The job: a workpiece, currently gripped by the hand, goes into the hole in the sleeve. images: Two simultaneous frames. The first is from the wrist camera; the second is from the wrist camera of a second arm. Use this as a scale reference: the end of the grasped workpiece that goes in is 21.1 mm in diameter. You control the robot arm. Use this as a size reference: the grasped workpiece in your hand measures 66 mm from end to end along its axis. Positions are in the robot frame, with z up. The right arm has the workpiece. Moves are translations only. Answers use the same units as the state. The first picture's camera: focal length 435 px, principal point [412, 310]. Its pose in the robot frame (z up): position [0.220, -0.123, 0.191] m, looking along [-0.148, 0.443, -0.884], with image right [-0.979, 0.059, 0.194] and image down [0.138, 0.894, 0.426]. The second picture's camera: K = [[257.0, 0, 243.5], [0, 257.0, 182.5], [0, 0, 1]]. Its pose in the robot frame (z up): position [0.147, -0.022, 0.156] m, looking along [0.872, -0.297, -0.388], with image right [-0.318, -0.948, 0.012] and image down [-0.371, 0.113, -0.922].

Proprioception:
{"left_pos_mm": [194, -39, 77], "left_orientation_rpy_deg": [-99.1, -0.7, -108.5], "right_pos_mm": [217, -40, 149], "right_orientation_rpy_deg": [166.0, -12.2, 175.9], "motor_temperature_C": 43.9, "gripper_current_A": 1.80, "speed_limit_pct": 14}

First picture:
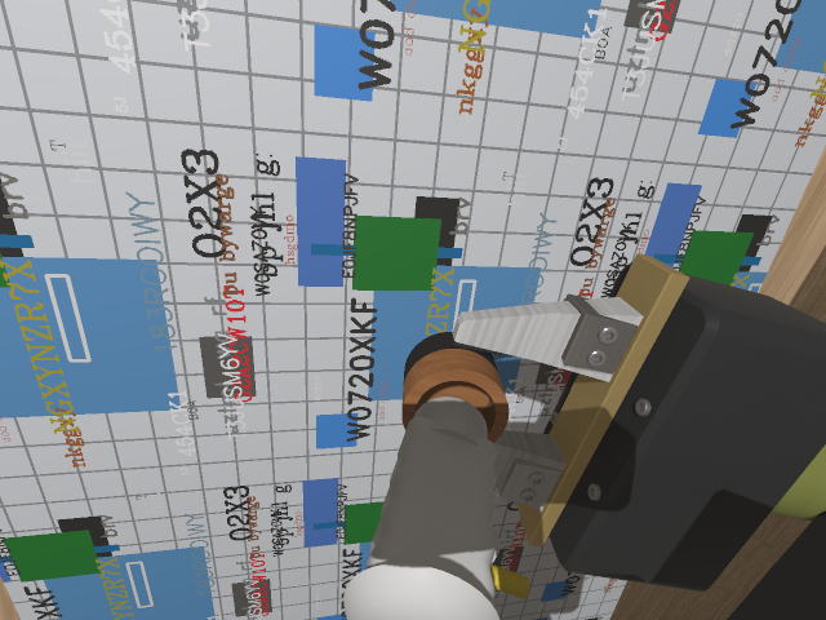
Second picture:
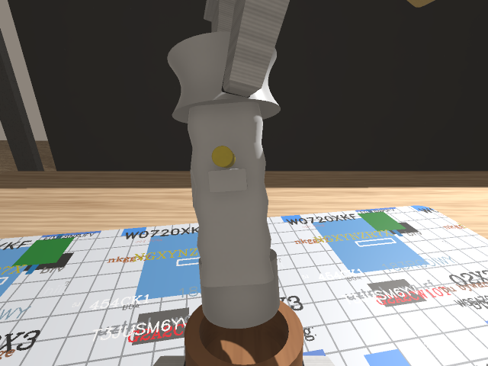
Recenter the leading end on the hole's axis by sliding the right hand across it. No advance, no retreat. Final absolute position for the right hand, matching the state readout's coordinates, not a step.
[215, -40, 149]
